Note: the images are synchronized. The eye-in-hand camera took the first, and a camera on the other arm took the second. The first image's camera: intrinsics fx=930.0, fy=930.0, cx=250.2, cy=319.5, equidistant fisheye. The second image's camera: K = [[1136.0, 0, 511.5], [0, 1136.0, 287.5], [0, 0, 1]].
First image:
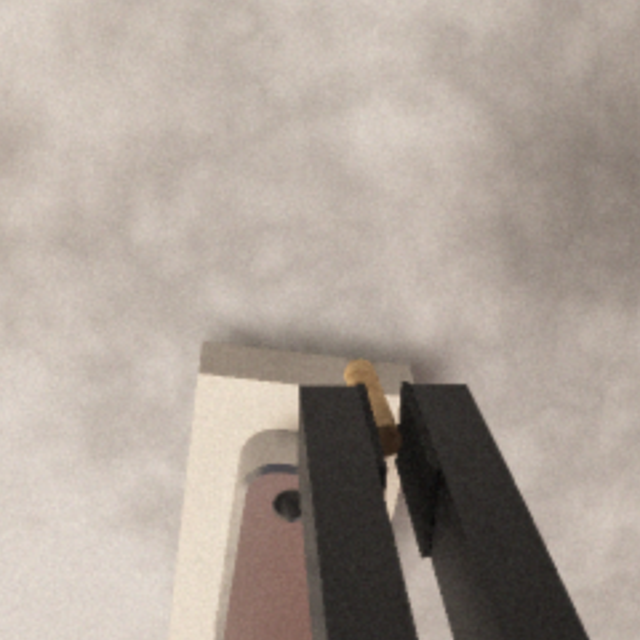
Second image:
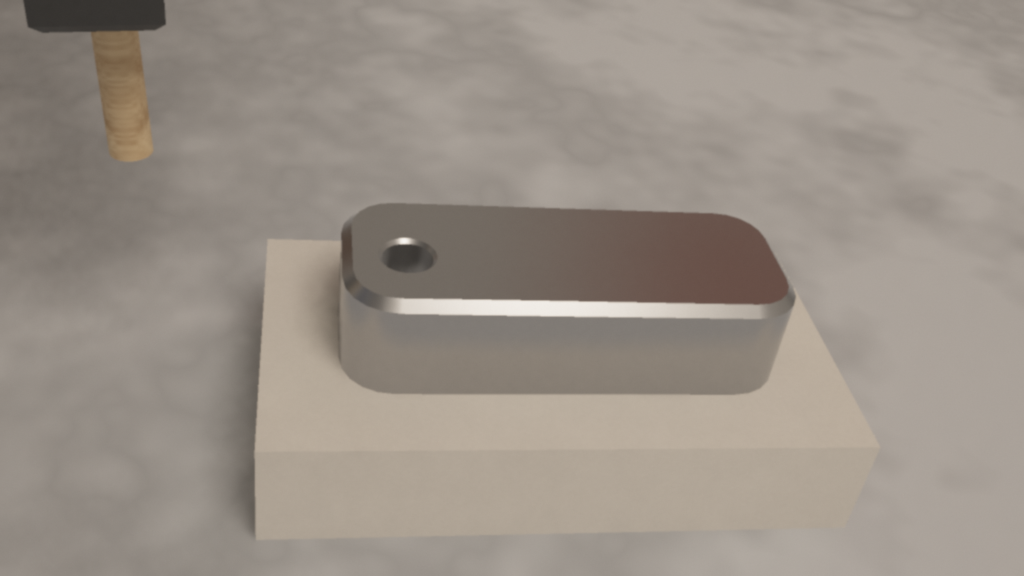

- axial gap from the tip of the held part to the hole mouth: 12 mm
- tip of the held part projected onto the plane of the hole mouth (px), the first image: x=353, y=347

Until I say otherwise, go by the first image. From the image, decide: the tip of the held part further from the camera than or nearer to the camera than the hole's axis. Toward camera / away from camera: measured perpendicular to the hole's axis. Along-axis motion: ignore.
nearer

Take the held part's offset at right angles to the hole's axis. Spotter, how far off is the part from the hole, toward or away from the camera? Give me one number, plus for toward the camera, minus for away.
+35 mm
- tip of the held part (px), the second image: x=131, y=151

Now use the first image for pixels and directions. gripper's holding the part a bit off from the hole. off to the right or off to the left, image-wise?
to the right

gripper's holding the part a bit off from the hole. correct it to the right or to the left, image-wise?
to the left
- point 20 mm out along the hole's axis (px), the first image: x=295, y=561
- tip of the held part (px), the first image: x=359, y=373
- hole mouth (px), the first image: x=291, y=505
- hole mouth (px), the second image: x=407, y=255
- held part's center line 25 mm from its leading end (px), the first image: x=381, y=433
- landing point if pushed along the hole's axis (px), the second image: x=137, y=222
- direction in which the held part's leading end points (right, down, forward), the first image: [-0.03, -0.34, 0.94]
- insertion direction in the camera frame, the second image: [-0.13, 0.79, 0.59]
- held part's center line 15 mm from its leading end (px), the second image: x=117, y=50

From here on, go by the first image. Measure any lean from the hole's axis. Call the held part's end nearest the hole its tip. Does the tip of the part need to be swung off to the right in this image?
Yes.

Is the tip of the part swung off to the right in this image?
No.
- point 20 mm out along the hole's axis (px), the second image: x=418, y=135
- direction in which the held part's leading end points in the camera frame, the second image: [-0.07, 0.81, 0.58]
